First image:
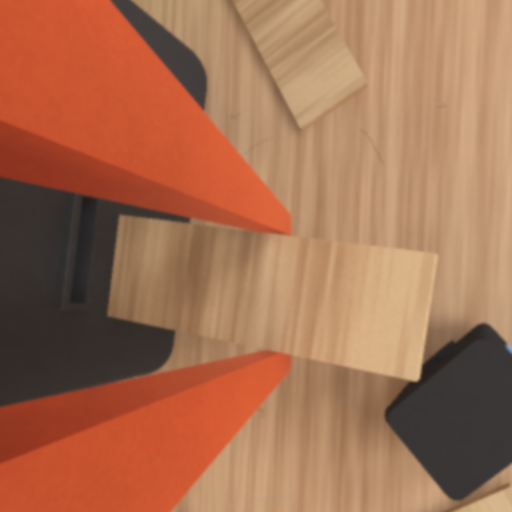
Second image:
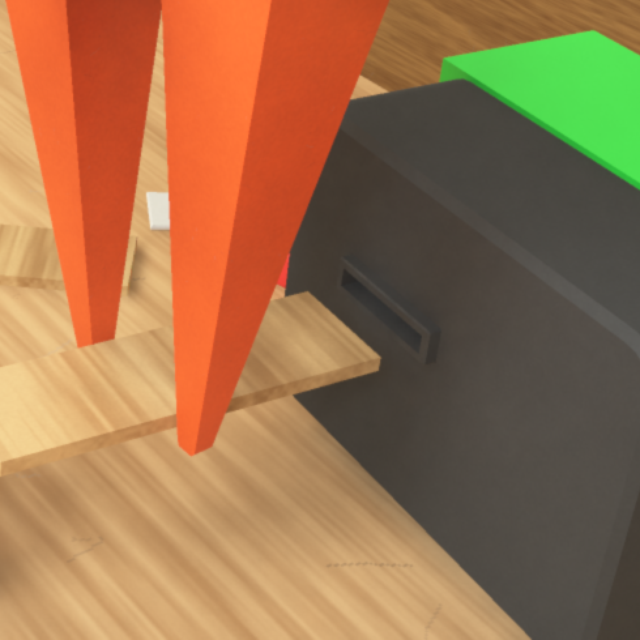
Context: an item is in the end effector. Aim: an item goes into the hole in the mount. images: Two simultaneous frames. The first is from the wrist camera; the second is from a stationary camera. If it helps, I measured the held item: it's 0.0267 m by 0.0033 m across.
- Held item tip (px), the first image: [117, 265]
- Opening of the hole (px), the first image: [83, 250]
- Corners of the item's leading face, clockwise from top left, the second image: [308, 291], [381, 357], [379, 370], [306, 304]
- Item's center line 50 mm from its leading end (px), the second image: [129, 385]

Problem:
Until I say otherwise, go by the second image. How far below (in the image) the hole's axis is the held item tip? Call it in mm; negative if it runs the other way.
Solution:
+2.0

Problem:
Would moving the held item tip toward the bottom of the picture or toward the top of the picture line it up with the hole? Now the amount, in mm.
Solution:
Up, 2.0 mm

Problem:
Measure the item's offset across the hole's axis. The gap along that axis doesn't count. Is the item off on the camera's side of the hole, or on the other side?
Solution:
the other side
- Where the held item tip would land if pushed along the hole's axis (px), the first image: [98, 262]
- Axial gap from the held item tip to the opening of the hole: 6.6 mm
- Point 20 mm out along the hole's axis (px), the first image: [146, 260]

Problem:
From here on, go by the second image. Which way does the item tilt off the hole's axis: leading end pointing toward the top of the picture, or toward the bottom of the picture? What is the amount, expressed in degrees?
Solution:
0°

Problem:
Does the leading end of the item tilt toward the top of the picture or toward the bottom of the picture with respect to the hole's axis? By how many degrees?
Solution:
0°
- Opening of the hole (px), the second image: [380, 309]
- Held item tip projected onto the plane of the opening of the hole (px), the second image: [369, 322]
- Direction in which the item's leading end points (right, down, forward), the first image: [-0.94, -0.15, 0.30]

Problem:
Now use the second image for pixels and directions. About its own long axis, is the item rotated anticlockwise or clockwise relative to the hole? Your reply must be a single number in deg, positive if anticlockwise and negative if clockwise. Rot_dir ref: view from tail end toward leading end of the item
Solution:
0
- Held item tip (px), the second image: [342, 329]
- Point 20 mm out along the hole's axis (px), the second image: [298, 331]
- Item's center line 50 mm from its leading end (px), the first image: [286, 294]

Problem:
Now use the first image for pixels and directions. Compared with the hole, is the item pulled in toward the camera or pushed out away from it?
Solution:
Pushed out
